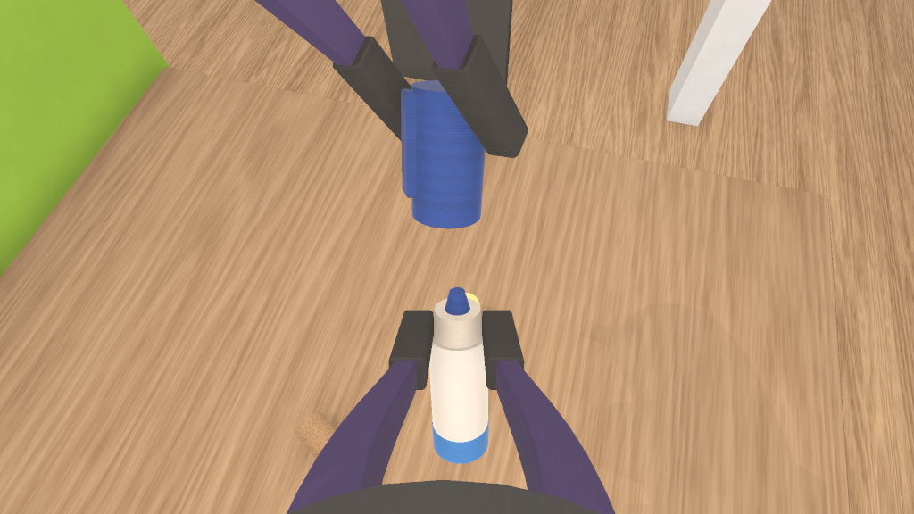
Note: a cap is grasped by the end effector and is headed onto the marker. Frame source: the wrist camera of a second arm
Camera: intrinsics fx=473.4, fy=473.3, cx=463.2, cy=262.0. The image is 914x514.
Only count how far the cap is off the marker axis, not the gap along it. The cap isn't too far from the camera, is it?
Yes, it is.
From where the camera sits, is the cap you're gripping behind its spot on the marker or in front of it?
Behind
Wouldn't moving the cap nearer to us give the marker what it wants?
Yes
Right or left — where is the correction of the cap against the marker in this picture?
Right
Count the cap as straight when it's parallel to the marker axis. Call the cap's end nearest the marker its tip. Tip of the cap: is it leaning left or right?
Left.
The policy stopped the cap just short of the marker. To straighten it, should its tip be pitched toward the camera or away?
Its tip should be pitched toward the camera.
